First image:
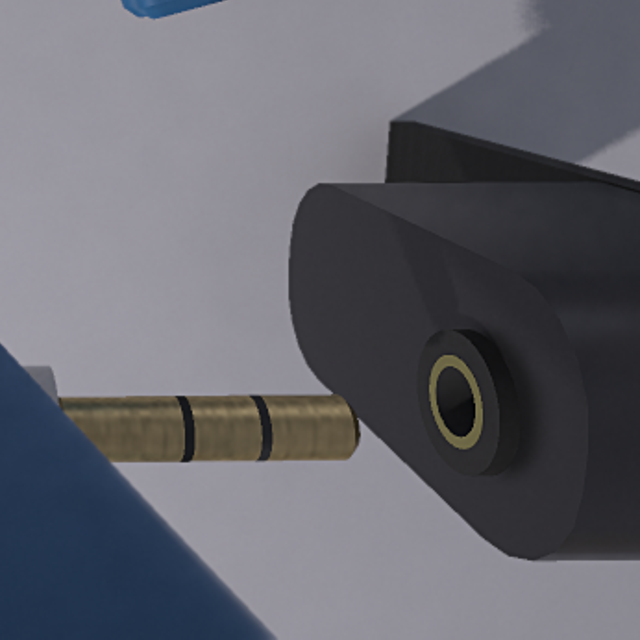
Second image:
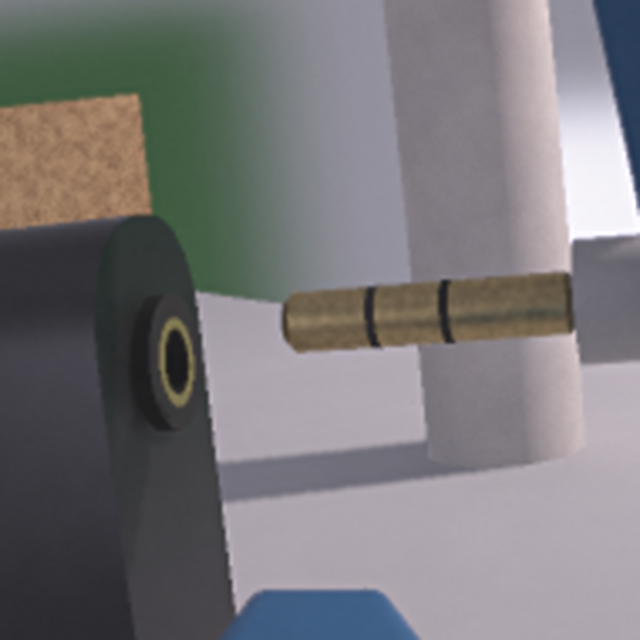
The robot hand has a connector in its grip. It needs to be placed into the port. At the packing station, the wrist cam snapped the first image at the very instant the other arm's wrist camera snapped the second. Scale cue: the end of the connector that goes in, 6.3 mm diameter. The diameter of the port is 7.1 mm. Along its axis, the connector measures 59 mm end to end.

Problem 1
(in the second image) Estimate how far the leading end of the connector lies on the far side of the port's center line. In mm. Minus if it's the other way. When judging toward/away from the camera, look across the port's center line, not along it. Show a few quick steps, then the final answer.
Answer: The second image: tip at (287, 323), port at (176, 361)
The first image: tip at (349, 426), port at (455, 401)
Let g be the gap along the axis, d the offset away from the second image's camera, and s the offset downward in the second image
s ≈ -3.2 mm
In the second image it looks 11.7 mm out along the axis: 0.93 g + 0.38 d = 11.7
In the first image it looks 2.4 mm across the axis (down is positive): 0.84 d - 0.55 s = 2.4
Solving: g = 12.3 mm, d = 0.8 mm
So: 0.8
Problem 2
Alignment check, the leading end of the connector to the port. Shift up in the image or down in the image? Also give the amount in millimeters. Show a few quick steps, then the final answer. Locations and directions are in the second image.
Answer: Tip at (287, 323), port at (176, 361)
Gap along the axis ≈ 12.3 mm
Pushed straight in, it lands at (177, 331)
Its miss has a component of 30.3 px up in the image
Scale that way ≈ 9.42 px/mm
Offset = 30.3 / 9.42 = 3.2 mm
So: 3.2 mm down
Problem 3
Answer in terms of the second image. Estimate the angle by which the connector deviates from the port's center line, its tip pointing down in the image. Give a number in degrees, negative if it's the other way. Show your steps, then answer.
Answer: Tip at (287, 323)
30 mm back along its center line: (577, 302)
If it were straight, that would be at (577, 302)
The difference has a component of 0.0 px up in the image
At about 10.14 px/mm, that's 0.0 / 10.14 = 0.0 mm
Its tail end leans asin(0.0 / 30) = 0° that way
So: 0
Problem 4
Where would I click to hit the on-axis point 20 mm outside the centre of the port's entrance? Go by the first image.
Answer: (262, 403)
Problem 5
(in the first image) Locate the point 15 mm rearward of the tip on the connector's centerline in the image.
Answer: (200, 428)
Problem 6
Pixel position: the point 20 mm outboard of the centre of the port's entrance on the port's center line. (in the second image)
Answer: (359, 349)
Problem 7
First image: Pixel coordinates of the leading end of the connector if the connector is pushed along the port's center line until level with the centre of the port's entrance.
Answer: (471, 425)
